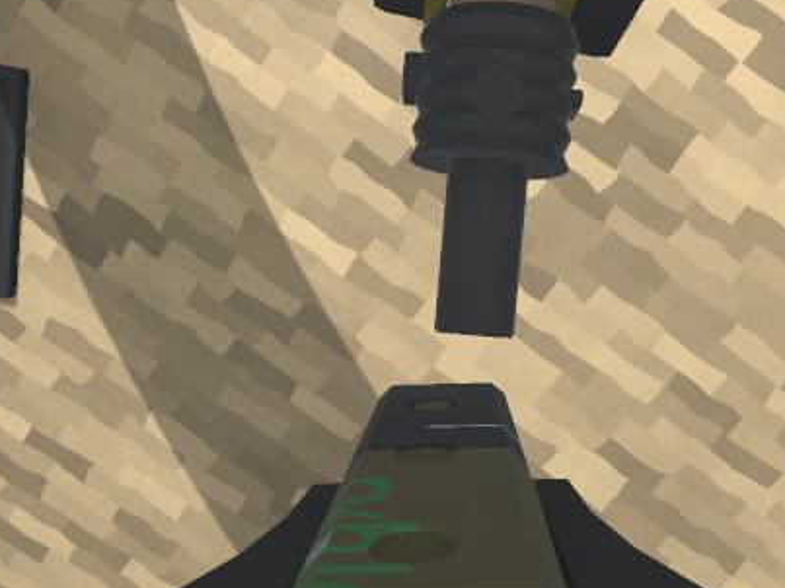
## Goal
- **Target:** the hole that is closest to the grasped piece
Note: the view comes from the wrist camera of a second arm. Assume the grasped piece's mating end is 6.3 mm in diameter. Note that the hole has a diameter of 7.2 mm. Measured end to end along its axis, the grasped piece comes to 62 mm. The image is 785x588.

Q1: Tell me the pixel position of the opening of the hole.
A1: (412, 543)
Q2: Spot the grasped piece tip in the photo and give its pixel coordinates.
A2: (473, 335)
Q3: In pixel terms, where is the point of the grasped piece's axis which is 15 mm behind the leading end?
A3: (490, 144)
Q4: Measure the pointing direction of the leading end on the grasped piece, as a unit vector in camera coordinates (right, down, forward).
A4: [-0.08, 1.00, 0.05]
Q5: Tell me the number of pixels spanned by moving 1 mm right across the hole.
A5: 12.6
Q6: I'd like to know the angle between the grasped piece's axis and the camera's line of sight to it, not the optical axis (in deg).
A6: 89
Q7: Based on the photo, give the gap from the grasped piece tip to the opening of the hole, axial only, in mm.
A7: 16
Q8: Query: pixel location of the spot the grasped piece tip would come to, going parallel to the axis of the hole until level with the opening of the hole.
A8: (478, 530)
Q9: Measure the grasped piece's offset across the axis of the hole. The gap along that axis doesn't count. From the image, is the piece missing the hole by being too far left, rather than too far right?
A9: No
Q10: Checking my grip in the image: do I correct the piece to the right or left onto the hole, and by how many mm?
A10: Left, 5 mm
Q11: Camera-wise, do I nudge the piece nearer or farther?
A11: nearer
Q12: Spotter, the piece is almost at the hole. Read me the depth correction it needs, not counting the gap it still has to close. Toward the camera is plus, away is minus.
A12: +2 mm
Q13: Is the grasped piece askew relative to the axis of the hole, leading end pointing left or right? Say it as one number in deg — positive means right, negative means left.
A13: -7
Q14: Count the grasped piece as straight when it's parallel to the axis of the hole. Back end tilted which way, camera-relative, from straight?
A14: Away from the camera.
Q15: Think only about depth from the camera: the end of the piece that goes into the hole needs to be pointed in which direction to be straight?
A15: Away from the camera
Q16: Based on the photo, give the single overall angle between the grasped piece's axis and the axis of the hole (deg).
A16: 9
